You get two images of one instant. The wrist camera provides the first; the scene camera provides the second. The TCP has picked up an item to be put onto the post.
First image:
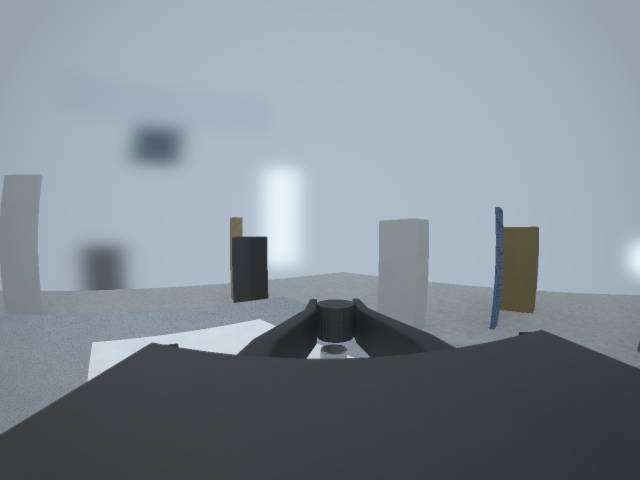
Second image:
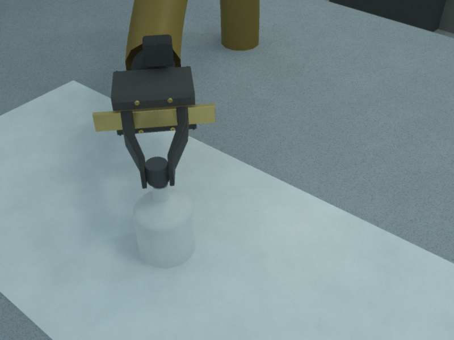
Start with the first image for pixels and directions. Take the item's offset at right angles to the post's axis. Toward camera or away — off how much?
2.4 mm away from the camera.
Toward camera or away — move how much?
2.4 mm toward the camera.
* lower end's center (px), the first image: [335, 336]
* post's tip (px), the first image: [333, 349]
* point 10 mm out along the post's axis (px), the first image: [333, 332]
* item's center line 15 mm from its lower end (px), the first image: [335, 311]
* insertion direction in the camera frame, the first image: [0.00, 1.00, 0.00]
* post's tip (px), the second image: [159, 183]
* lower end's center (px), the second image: [158, 179]
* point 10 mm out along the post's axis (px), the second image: [158, 175]
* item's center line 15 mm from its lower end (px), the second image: [156, 167]
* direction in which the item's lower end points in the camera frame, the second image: [0.01, 0.77, 0.64]
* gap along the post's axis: 7.1 mm
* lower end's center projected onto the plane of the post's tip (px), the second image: [158, 185]
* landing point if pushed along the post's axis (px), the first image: [335, 347]
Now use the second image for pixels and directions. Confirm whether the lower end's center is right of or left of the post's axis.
left
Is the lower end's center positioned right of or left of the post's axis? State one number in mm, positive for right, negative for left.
-1.0
